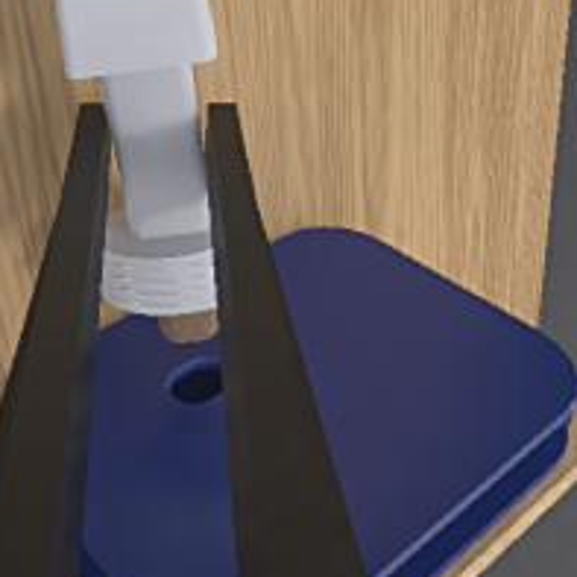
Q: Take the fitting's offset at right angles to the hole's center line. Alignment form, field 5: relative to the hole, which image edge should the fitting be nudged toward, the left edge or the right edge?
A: Right edge
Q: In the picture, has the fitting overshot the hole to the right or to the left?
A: It has overshot to the left.
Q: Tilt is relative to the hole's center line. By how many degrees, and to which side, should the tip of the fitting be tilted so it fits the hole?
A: 7° to the left
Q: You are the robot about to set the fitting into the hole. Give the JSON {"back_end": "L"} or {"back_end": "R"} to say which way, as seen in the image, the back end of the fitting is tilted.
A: {"back_end": "L"}
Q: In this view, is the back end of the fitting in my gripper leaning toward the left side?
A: Yes
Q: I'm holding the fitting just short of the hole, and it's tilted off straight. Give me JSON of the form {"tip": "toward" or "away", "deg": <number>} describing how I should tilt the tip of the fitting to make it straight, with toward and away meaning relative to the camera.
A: {"tip": "toward", "deg": 7}
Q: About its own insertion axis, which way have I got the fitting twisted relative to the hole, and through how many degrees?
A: Clockwise, through 38 degrees.
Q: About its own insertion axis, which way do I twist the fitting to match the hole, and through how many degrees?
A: Counterclockwise, through 38 degrees.
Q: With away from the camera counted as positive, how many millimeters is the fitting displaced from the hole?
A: 2 mm
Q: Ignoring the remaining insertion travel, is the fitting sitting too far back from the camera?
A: Yes.
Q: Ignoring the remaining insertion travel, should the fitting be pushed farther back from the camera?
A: No.
